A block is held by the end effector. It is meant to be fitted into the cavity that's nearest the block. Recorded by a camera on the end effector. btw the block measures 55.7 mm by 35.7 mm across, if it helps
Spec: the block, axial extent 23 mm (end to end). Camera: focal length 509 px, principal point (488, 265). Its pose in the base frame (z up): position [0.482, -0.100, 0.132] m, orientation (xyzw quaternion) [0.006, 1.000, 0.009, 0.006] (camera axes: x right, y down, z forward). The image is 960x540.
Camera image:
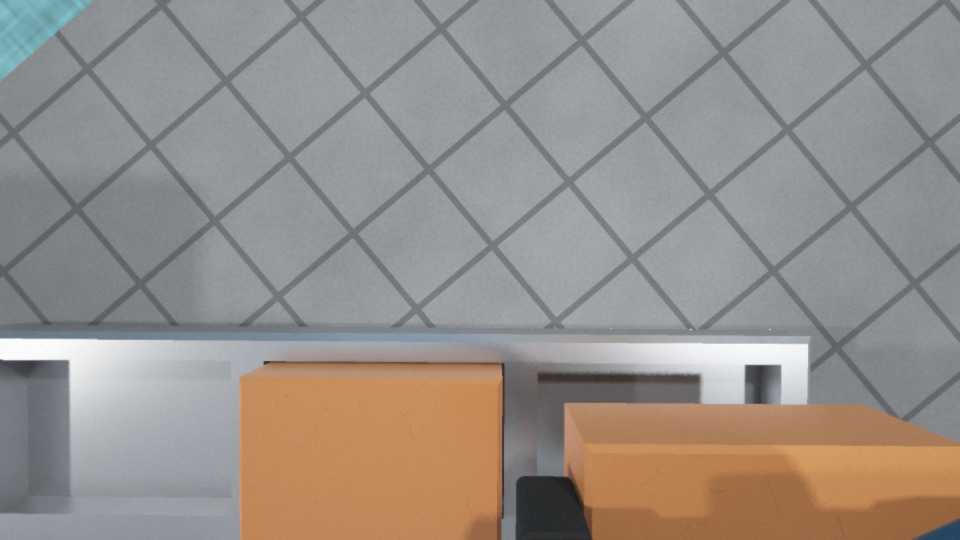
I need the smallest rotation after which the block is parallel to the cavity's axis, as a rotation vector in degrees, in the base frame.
[0, 0, 0]
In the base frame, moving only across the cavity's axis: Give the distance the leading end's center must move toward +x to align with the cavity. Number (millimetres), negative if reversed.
2.2
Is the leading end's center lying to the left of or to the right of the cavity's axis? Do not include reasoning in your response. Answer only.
right
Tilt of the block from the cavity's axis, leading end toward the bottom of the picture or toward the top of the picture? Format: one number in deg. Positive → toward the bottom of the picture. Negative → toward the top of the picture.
0
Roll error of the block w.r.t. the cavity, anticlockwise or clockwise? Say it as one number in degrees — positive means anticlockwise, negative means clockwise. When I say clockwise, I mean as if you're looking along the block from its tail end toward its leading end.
0
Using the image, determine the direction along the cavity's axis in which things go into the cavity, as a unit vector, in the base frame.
[0.00, 0.00, -1.00]
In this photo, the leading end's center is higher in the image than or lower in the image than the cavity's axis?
lower
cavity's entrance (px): (658, 442)
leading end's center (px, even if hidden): (710, 496)
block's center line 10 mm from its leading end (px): (735, 523)
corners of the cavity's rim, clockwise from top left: (537, 363), (781, 364), (779, 521), (536, 519)
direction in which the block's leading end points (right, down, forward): [0.01, -0.02, 1.00]
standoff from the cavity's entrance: 23.6 mm
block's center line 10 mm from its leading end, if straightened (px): (735, 523)
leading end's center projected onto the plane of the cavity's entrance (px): (668, 449)
